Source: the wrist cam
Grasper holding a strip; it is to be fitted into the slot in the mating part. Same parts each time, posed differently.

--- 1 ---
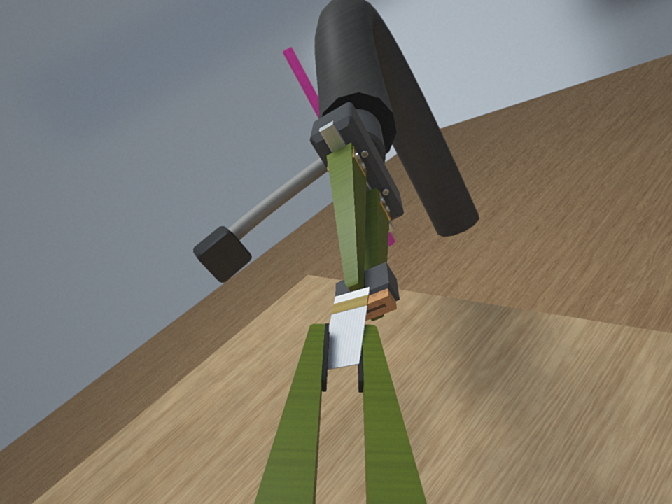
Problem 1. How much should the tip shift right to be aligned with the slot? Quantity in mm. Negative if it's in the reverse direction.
+6.5
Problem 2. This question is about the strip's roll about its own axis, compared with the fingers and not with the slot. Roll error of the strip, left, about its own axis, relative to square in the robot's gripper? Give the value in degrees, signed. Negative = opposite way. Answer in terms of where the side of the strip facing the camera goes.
+31
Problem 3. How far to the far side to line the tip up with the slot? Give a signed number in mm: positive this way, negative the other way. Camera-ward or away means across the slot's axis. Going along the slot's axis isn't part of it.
+15.2
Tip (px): [352, 292]
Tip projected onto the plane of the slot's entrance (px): [352, 287]

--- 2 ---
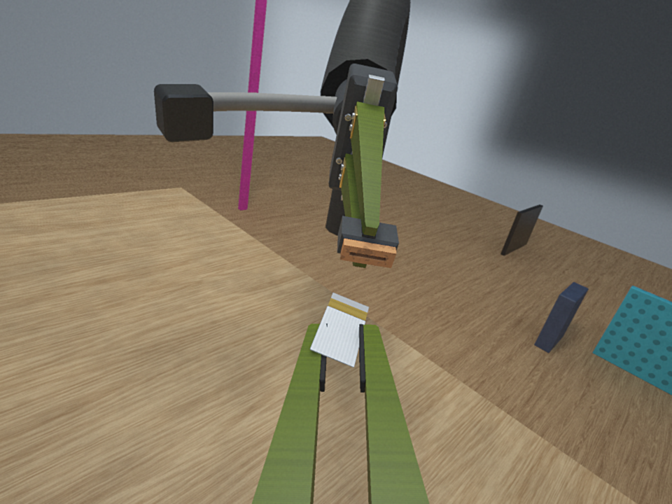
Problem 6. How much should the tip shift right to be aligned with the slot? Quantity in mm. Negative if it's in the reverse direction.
+8.4
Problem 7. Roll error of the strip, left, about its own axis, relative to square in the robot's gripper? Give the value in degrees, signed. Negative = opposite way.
-18
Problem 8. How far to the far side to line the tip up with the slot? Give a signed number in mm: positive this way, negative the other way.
-5.3
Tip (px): [350, 300]
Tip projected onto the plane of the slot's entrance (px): [350, 265]

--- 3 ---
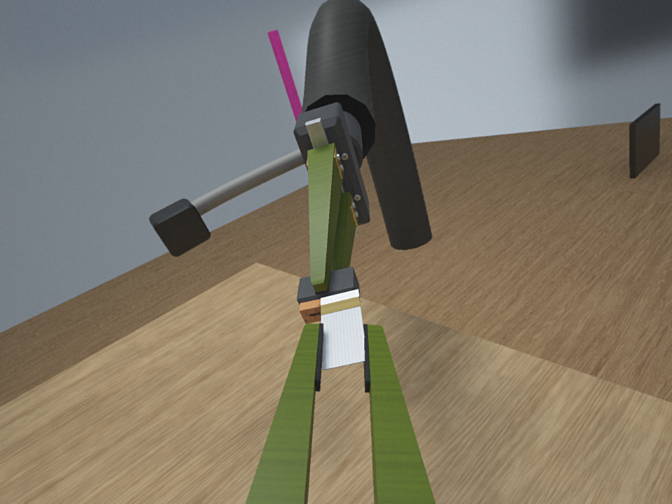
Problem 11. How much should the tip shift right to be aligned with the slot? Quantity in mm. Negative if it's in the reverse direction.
-4.9
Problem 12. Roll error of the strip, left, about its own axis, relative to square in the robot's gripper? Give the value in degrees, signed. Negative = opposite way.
+16
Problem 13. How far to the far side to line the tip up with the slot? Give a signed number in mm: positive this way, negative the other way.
+15.7
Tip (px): [339, 294]
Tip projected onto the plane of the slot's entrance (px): [339, 287]

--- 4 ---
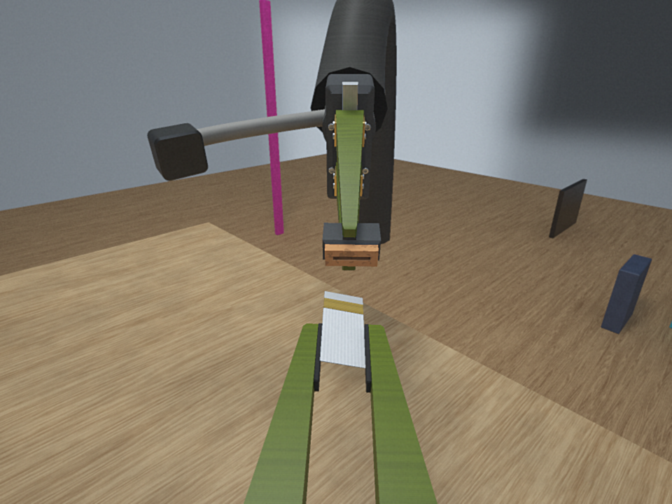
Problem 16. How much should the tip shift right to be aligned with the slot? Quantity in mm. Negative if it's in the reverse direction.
+3.5
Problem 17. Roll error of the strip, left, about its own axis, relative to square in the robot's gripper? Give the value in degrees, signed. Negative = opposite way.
-13
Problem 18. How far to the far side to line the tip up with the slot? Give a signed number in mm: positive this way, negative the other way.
-2.7
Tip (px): [343, 295]
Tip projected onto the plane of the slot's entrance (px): [344, 263]

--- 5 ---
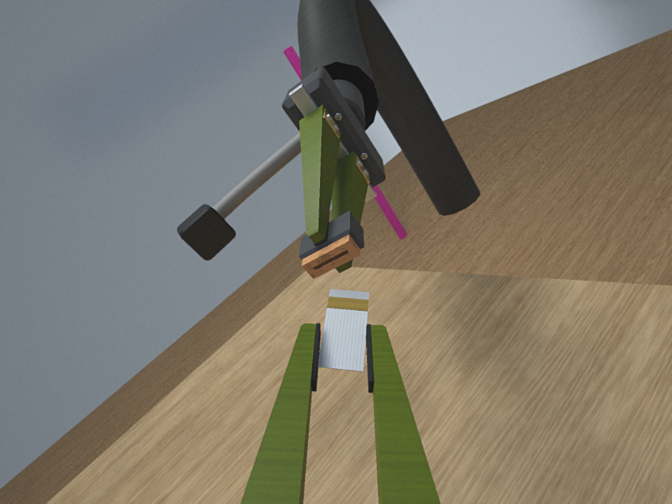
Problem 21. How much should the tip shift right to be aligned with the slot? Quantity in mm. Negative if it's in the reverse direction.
-8.6
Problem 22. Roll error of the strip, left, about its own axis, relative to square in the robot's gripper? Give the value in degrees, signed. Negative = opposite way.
0
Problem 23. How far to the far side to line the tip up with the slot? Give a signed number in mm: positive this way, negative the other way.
-6.8
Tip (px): [349, 291]
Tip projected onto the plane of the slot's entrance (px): [349, 273]

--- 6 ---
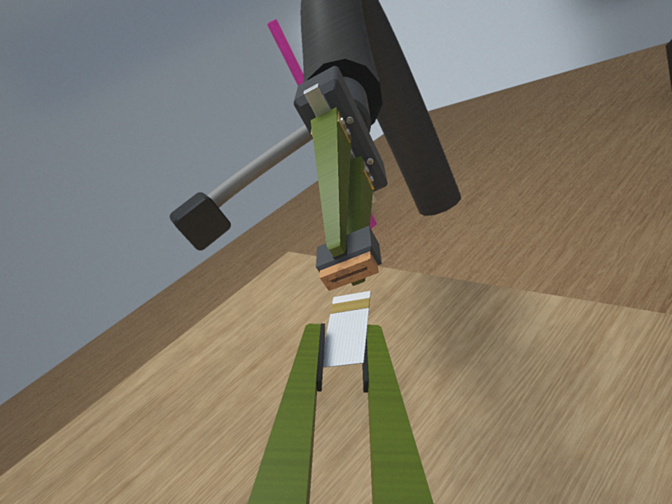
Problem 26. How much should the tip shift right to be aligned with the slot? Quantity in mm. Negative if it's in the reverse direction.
-1.0
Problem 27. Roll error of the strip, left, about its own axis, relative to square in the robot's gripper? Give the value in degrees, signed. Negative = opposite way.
+20
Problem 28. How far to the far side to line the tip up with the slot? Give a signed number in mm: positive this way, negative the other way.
-2.1
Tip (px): [351, 294]
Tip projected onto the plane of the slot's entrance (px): [351, 278]

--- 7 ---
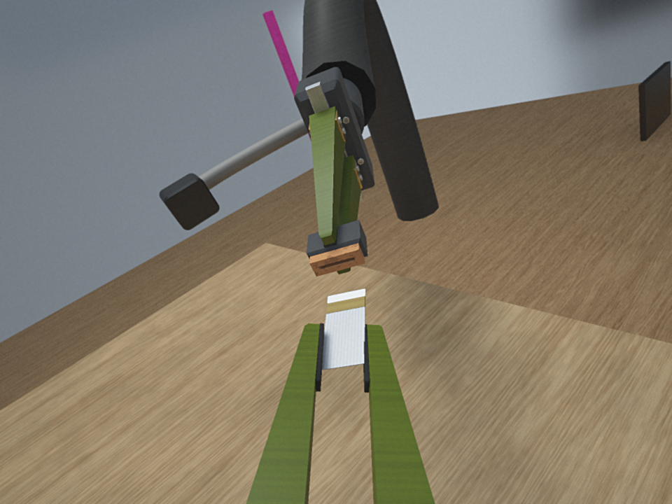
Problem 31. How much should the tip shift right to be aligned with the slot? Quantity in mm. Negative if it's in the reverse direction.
-4.3
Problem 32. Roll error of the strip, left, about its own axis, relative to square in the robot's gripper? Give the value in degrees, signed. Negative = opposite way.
+20
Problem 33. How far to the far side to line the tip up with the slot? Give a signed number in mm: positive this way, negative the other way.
+3.4
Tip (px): [346, 293]
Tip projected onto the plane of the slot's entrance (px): [346, 258]
